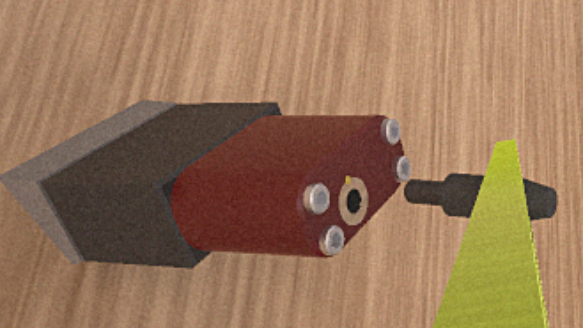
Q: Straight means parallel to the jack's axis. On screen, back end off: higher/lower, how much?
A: Lower, 3°

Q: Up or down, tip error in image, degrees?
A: Up 3°

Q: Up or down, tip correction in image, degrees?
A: Down 3°

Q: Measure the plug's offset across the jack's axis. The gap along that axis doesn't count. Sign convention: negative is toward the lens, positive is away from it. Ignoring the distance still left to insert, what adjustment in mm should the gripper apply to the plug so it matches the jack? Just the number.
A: 5.5

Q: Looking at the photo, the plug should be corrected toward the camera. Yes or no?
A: No

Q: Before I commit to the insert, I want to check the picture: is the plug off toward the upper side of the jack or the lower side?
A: It's off toward the upper side in the picture.

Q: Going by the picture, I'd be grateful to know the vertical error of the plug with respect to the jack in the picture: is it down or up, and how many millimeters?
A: Up, 2.8 mm

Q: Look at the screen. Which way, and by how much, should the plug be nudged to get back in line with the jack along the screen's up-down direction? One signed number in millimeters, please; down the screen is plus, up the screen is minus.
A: +2.8 mm

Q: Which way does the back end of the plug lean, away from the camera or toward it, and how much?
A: Toward the camera, 3 degrees.

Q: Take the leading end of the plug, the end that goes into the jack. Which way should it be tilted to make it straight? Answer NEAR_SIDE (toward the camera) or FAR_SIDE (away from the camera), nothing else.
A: NEAR_SIDE
